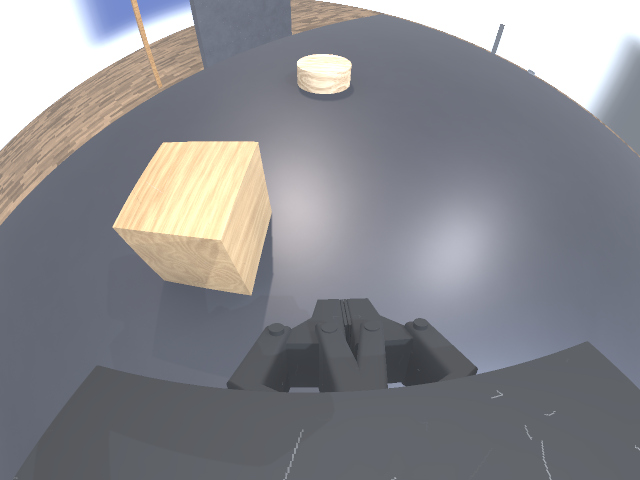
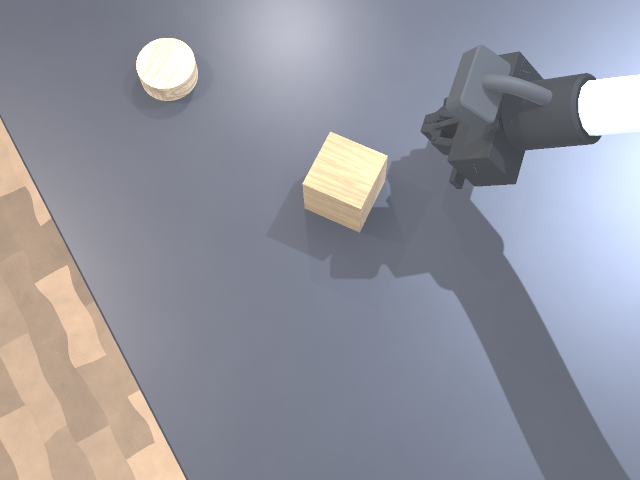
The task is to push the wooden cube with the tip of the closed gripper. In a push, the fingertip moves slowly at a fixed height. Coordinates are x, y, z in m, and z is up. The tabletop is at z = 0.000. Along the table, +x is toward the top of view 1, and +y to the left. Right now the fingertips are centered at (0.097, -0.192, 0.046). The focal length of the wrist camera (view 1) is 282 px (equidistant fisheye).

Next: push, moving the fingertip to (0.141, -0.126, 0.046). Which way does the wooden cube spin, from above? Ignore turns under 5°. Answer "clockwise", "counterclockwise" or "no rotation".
clockwise
